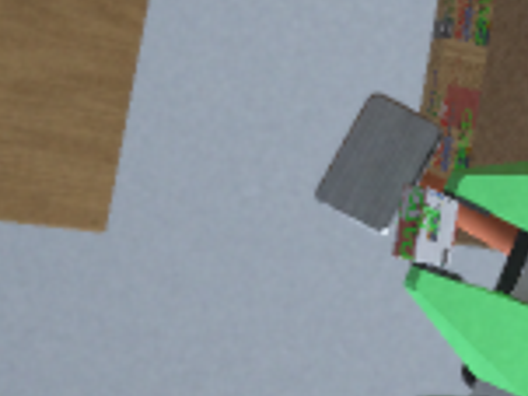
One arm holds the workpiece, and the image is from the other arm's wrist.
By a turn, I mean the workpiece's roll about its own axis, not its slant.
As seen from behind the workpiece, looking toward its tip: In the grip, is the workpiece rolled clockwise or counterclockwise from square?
clockwise
